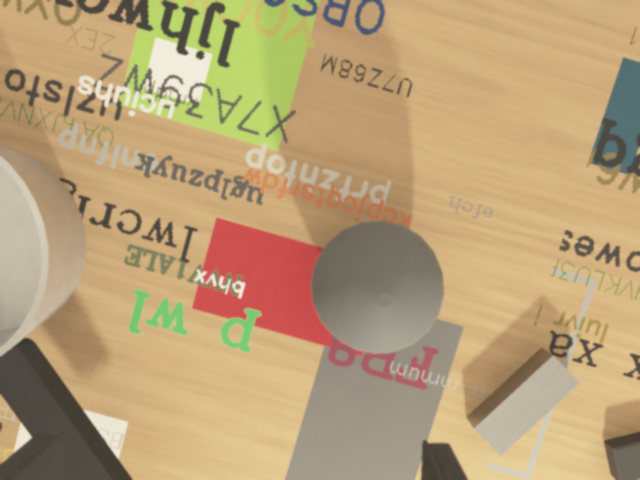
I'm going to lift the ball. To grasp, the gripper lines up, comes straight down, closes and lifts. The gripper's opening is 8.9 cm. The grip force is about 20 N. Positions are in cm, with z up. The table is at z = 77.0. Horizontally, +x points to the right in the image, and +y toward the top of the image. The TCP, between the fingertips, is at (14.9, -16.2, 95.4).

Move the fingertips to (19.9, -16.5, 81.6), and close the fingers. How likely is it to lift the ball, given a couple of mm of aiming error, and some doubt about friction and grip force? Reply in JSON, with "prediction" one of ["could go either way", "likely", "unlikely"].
{"prediction": "could go either way"}
